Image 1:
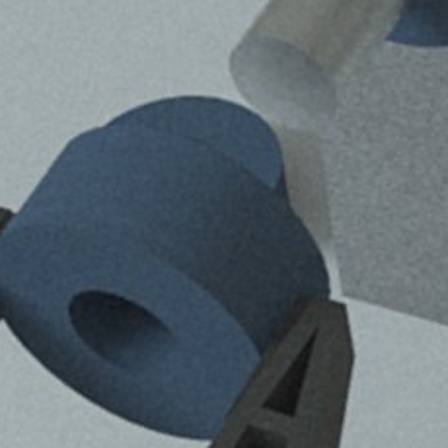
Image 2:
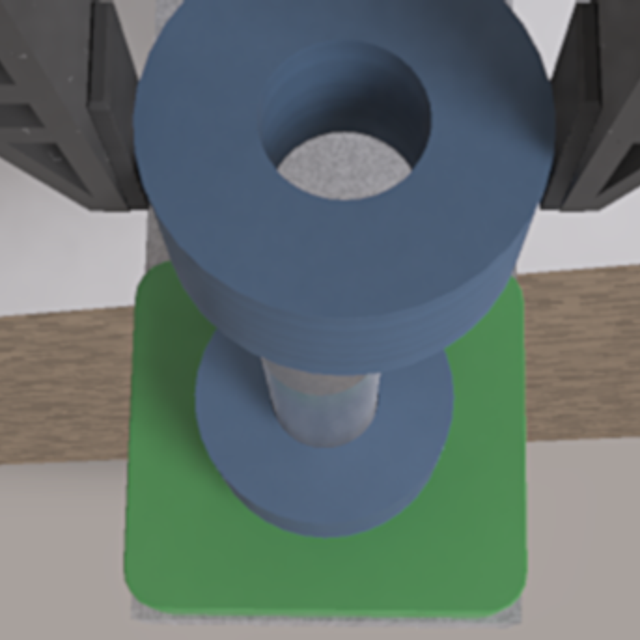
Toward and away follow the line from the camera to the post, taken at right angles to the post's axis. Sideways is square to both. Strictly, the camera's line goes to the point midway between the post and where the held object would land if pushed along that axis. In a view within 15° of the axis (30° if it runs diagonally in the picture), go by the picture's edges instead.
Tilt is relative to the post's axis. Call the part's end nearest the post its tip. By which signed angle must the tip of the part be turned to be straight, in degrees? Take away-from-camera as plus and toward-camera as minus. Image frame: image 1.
+2°

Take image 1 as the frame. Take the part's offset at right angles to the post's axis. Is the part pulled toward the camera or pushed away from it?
pushed

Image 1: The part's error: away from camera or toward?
Away from the camera.

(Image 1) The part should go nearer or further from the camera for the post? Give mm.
Nearer, 8.9 mm.
